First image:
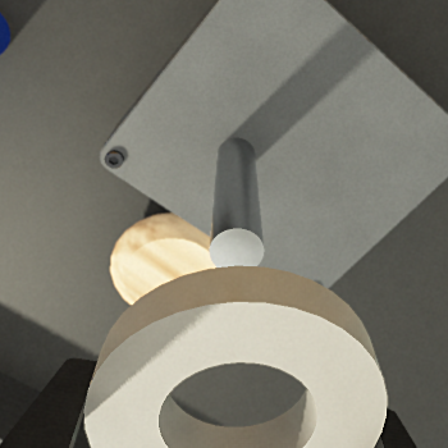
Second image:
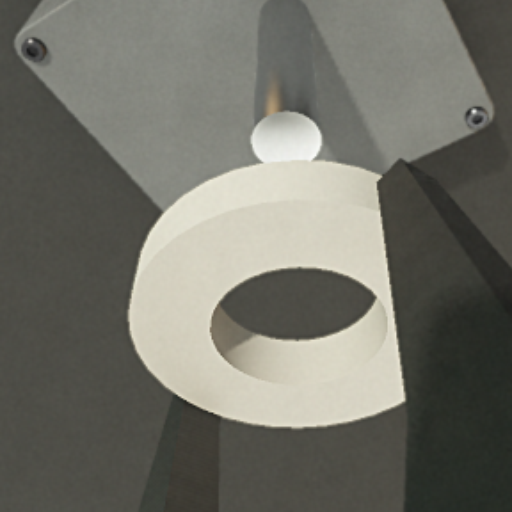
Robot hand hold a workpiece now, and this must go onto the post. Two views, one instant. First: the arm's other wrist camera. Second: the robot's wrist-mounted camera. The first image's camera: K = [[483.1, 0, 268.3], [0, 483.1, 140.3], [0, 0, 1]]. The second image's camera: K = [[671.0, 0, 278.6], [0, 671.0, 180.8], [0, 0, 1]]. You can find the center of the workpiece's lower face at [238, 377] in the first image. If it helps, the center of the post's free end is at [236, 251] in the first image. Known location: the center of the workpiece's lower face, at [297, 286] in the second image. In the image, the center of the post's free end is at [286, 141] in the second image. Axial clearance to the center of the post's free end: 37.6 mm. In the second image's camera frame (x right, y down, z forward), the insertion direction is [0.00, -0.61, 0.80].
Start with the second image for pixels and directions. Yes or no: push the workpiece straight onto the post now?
Yes. It's lined up and straight, so guide it straight on.
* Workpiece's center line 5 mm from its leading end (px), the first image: [238, 402]
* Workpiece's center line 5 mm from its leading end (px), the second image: [298, 312]
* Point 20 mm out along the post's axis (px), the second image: [287, 207]
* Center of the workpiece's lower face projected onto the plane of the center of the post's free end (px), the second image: [293, 143]
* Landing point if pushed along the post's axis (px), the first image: [237, 246]
